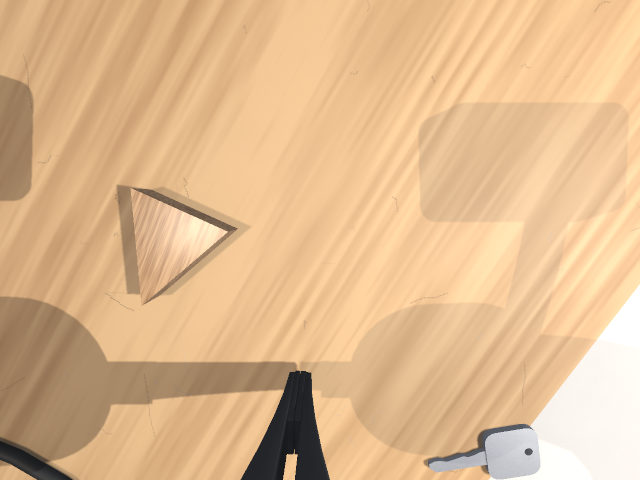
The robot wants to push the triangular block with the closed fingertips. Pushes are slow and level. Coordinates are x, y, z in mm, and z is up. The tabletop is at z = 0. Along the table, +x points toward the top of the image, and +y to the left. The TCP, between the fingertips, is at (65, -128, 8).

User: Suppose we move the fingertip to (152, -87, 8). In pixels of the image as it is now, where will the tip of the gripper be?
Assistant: (205, 198)

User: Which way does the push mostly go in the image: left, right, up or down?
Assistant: up

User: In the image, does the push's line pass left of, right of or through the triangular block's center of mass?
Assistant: Right of it

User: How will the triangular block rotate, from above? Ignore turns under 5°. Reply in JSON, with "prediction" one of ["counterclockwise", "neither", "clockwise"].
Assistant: {"prediction": "counterclockwise"}
